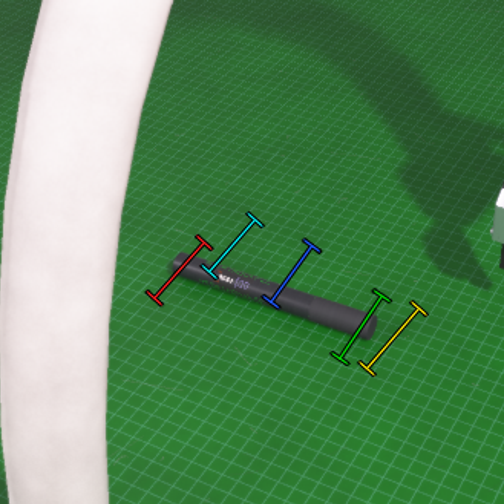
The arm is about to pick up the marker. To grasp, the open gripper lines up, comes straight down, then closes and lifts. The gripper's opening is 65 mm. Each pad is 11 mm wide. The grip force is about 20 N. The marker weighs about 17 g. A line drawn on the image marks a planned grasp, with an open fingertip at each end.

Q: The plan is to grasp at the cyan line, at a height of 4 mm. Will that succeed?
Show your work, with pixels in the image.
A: Open fingertips: (209, 271) and (255, 219)
Way in: a finger hits the marker at (196, 260).
Answer: No
